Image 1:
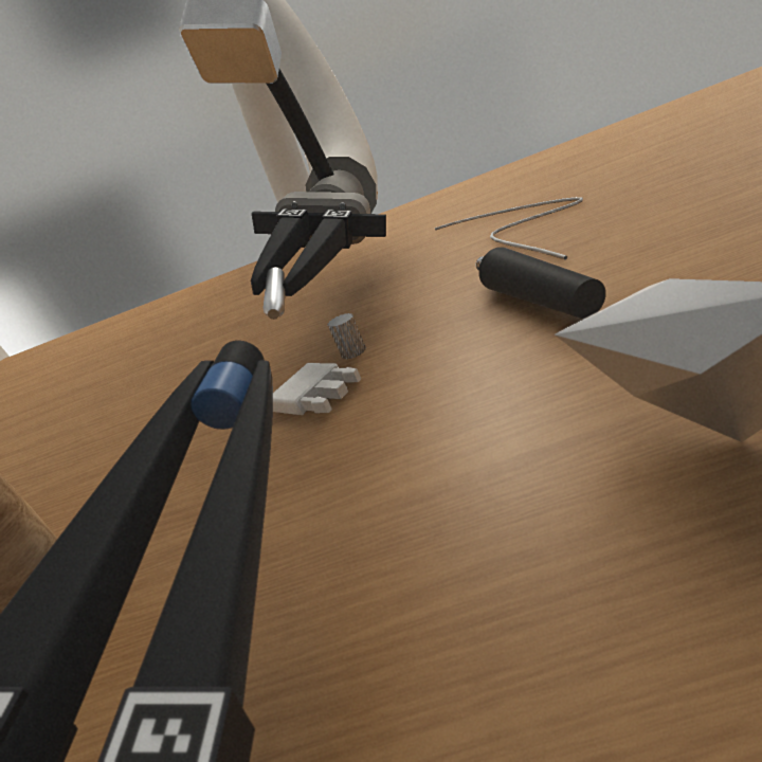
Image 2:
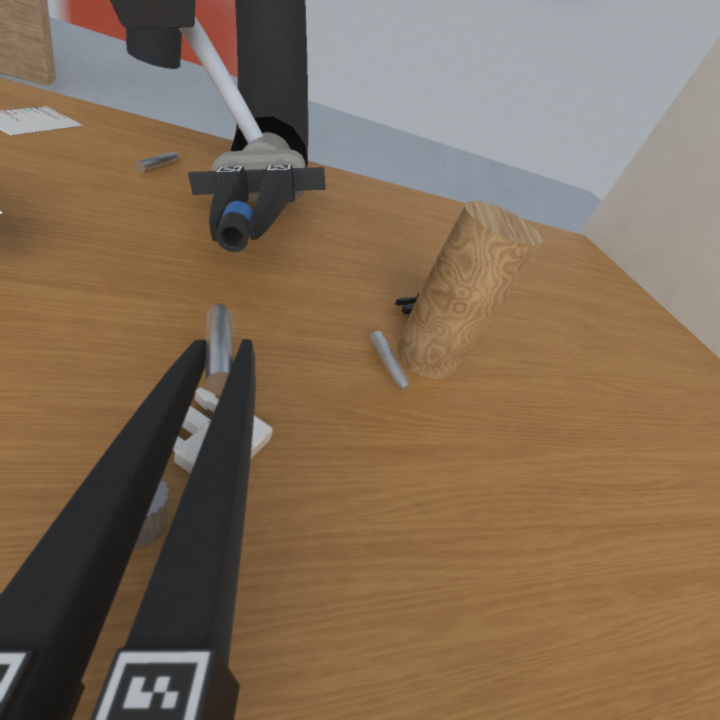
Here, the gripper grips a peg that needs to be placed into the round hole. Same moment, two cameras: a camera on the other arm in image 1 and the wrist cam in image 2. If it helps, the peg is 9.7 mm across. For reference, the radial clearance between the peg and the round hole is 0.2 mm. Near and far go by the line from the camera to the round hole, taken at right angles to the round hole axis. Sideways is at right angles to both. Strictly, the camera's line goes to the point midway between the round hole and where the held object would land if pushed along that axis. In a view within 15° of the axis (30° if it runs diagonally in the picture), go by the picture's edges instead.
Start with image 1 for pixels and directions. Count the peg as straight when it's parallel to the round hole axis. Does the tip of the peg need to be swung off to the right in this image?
No.
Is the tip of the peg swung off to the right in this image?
Yes.
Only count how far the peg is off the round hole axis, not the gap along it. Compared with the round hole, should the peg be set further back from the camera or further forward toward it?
Further forward
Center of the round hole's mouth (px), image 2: (232, 237)
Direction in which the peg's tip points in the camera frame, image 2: [-0.26, -0.61, 0.75]
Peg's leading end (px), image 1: (273, 314)
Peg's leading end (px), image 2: (219, 308)
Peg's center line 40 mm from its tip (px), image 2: (220, 370)
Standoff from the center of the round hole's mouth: 52.2 mm
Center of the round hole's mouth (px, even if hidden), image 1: (242, 359)
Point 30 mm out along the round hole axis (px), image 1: (261, 320)
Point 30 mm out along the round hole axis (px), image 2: (222, 266)
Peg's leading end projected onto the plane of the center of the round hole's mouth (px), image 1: (244, 378)
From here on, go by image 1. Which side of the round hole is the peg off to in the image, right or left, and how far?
Right, 3.4 mm
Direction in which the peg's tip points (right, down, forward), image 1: [0.17, 0.55, -0.82]
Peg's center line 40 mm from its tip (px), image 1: (275, 280)
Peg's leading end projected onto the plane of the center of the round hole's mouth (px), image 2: (236, 252)
